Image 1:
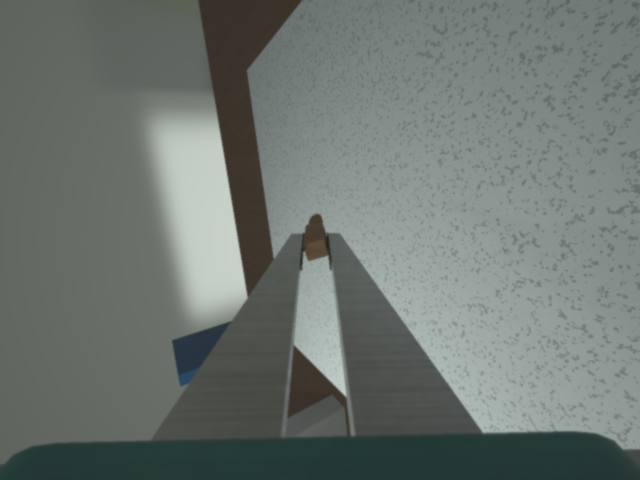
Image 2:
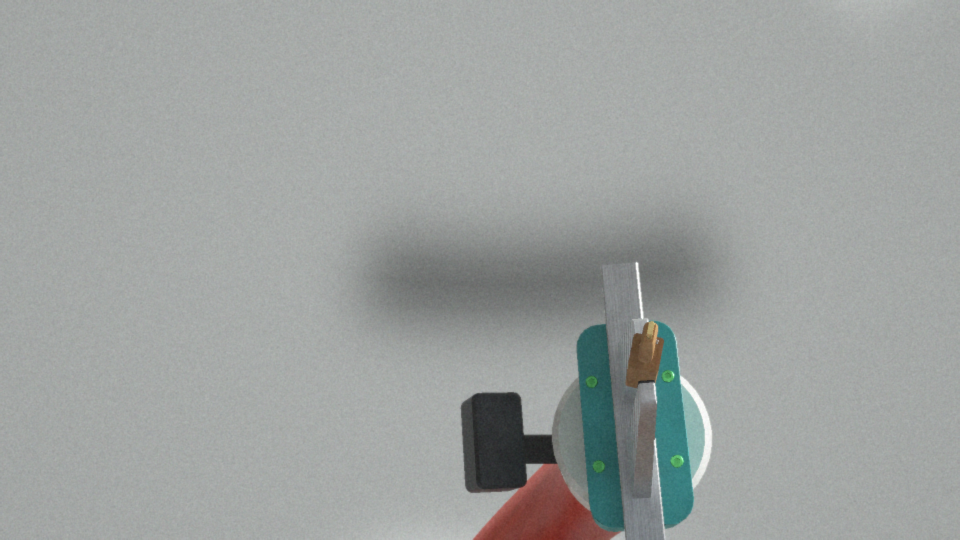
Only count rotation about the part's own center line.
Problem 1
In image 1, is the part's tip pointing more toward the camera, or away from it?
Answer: Away
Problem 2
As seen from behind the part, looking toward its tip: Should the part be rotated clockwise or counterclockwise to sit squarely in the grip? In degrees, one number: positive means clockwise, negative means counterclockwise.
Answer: +16
